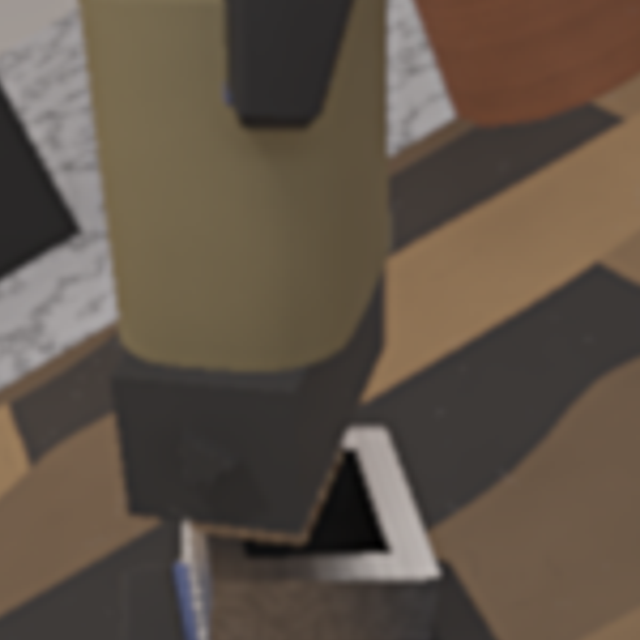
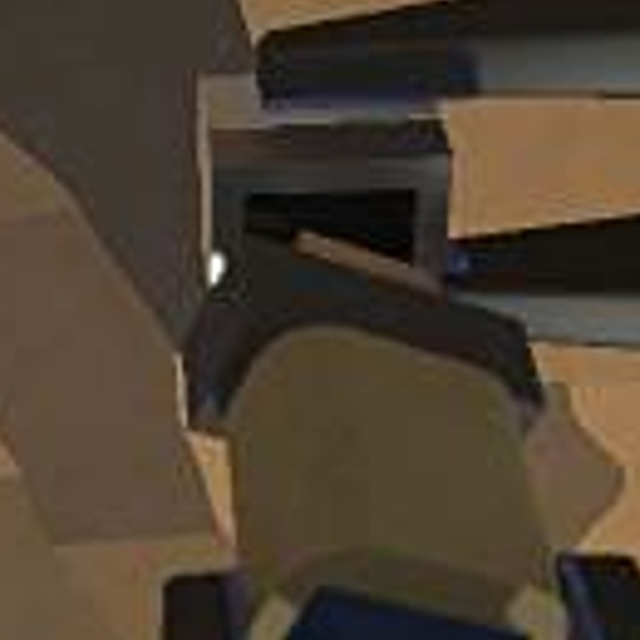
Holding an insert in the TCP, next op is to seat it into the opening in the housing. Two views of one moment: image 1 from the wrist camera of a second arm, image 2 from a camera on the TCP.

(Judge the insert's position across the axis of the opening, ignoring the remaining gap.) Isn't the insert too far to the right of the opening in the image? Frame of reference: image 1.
No
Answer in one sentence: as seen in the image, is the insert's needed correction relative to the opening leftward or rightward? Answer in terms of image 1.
Its needed correction is rightward.
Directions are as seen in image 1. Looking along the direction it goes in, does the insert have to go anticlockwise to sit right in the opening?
Yes
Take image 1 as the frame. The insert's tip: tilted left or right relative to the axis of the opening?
right
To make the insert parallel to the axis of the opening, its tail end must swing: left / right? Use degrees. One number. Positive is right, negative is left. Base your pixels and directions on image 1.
6.4
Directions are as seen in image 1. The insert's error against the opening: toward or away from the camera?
Toward
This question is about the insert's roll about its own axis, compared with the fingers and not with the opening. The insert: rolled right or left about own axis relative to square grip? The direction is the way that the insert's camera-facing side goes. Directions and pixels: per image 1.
left
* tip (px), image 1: [270, 493]
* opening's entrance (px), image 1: [304, 500]
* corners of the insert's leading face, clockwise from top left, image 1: [241, 446], [341, 456], [302, 544], [196, 531]
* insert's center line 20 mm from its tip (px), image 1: [260, 324]
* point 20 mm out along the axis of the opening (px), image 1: [319, 334]
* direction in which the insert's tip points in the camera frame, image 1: [0.11, 0.81, 0.58]
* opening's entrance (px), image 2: [329, 247]
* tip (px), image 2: [343, 285]
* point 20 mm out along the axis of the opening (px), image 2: [350, 340]
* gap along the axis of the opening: 2.2 mm
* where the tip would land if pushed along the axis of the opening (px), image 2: [341, 276]
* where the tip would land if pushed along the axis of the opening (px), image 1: [269, 509]
